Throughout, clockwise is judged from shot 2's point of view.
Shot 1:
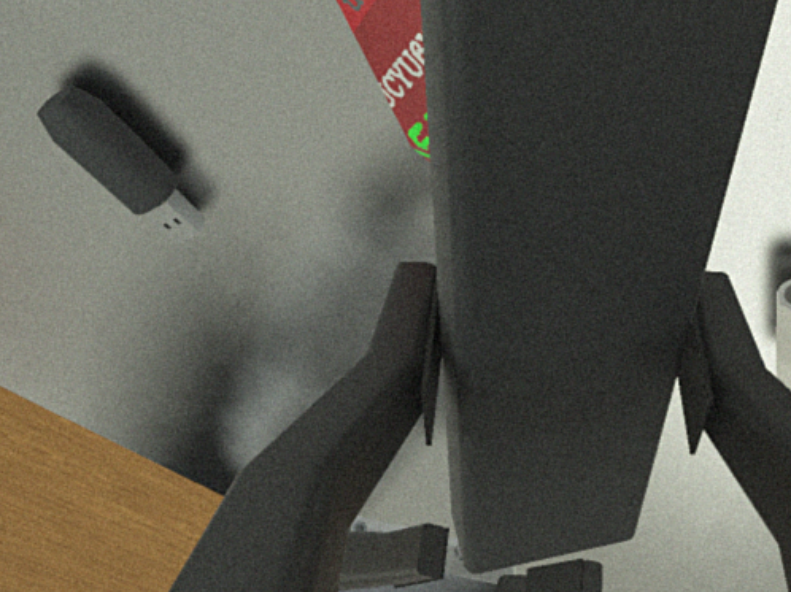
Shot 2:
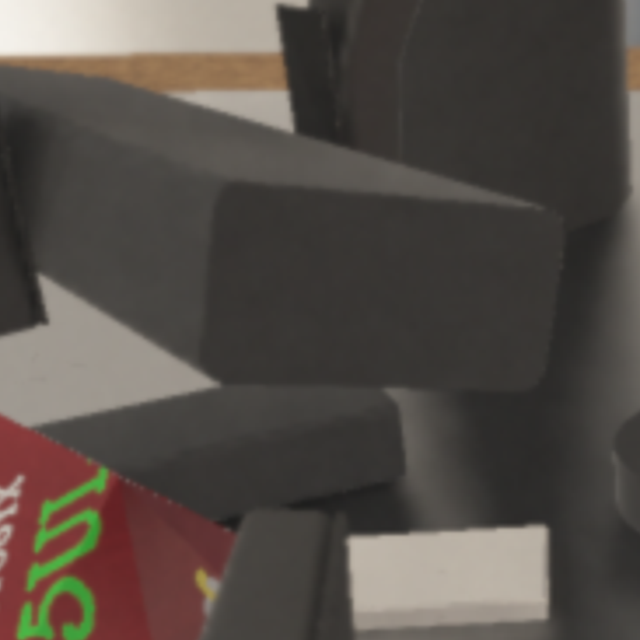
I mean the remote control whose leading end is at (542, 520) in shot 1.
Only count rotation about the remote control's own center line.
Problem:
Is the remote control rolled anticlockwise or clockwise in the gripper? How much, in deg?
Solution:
clockwise, 16 deg
